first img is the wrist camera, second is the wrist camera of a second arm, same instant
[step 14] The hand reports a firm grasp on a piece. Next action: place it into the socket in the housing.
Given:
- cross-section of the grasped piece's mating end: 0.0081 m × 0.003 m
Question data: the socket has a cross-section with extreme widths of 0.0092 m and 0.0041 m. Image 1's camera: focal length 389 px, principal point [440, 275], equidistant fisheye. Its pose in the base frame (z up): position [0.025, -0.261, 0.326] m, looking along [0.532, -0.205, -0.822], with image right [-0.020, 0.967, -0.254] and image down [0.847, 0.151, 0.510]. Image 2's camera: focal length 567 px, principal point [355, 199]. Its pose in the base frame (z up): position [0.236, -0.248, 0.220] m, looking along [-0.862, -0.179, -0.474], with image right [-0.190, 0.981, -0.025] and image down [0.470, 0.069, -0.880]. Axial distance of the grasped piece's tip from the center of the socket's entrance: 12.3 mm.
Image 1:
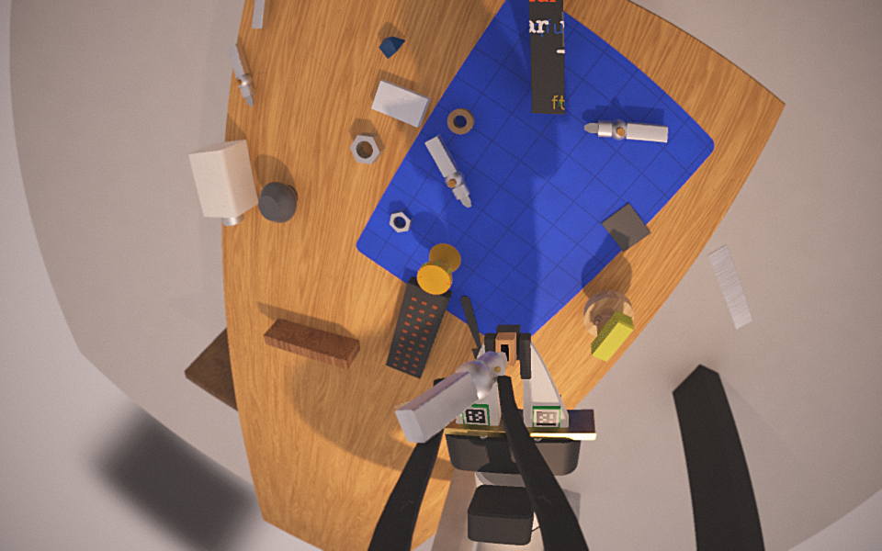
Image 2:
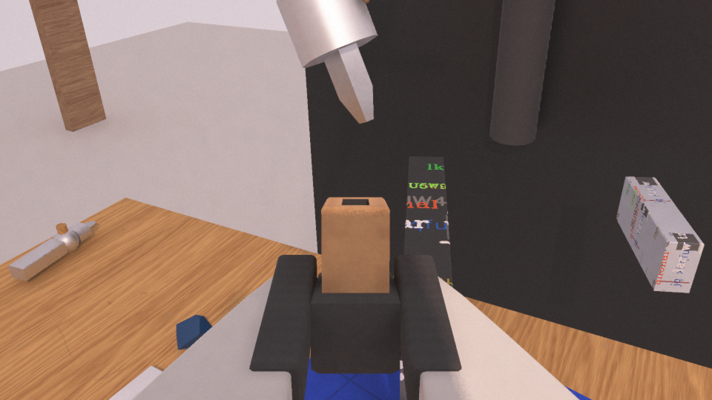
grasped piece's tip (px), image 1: [505, 356]
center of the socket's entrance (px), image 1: [504, 353]
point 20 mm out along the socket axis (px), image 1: [499, 367]
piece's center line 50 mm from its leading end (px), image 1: [442, 403]
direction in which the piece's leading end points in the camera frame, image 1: [0.60, -0.21, 0.77]
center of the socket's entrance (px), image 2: [355, 201]
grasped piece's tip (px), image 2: [366, 121]
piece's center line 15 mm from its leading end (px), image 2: [330, 28]
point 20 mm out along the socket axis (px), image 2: [355, 68]
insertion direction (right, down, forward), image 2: [0.00, 1.00, 0.10]
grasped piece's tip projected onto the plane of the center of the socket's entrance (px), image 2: [366, 200]
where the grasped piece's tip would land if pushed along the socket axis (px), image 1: [508, 348]
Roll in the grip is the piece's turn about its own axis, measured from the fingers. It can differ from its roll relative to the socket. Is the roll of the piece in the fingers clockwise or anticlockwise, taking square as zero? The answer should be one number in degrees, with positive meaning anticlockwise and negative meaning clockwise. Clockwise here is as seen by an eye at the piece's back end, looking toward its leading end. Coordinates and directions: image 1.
+21
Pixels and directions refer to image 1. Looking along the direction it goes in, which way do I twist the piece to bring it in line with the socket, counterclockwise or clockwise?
Twist it 19° clockwise.
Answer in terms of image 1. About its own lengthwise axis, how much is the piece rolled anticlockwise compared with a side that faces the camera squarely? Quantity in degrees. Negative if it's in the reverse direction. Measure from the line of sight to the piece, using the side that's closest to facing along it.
-23
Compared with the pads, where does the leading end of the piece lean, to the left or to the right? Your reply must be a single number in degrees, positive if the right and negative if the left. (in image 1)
+34
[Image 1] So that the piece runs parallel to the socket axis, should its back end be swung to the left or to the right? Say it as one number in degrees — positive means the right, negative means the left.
+19
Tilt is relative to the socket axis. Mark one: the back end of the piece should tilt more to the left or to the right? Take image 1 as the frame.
right
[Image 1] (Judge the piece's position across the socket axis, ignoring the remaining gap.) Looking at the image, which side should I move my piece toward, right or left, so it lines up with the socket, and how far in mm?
Left, 1 mm
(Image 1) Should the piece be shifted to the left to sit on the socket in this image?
Yes
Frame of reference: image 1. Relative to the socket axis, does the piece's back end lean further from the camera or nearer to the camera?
further
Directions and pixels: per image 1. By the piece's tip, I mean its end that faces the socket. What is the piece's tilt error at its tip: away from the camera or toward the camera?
The tip is off by 12° toward the camera.
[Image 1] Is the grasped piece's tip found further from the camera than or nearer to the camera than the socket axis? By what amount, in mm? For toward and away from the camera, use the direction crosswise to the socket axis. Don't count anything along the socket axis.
nearer, 3 mm
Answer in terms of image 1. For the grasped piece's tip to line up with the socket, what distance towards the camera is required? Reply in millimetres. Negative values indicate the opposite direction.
-3
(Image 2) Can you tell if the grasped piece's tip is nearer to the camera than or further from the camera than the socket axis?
further
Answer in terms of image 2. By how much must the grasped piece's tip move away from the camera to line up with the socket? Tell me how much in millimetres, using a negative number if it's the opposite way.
-3
